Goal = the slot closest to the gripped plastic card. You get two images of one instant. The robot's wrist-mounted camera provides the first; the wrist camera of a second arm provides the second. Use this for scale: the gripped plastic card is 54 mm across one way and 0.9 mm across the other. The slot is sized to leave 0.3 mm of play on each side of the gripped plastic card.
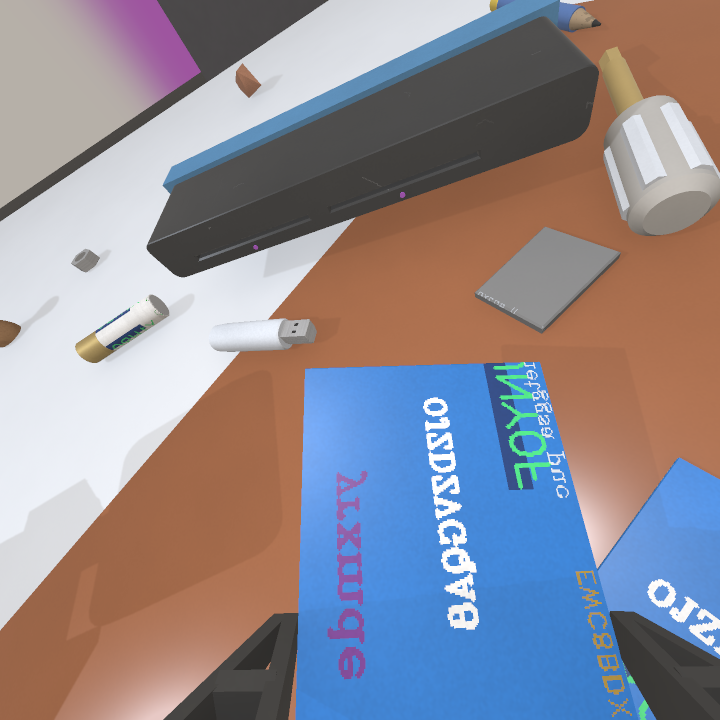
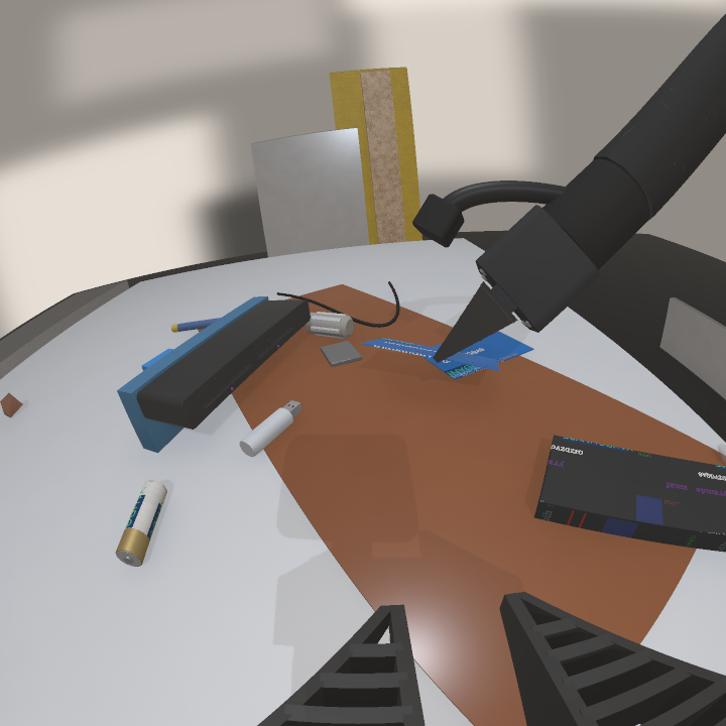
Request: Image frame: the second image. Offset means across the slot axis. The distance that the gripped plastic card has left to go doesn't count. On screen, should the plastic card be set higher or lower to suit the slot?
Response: lower
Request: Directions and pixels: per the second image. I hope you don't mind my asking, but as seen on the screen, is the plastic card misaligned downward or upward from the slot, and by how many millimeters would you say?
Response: Upward, 2.9 mm
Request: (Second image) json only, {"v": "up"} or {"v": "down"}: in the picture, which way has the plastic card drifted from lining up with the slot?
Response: {"v": "up"}
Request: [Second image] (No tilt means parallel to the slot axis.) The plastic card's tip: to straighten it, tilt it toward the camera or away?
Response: Away, by 2°.
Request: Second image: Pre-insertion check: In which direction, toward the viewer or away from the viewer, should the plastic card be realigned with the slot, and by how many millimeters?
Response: Away from the viewer, 1.6 mm
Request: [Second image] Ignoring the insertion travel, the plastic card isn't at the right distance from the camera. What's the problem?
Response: It's too close to the camera.
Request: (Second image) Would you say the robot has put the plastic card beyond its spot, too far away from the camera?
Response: No
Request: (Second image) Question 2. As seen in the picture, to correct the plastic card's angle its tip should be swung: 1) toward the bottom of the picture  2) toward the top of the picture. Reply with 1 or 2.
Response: 1
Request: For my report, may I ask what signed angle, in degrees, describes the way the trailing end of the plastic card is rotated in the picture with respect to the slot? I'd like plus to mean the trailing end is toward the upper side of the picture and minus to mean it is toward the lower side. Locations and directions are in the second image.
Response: -8°
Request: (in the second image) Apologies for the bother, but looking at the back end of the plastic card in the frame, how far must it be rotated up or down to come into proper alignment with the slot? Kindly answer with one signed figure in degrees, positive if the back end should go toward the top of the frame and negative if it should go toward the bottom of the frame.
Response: +8°
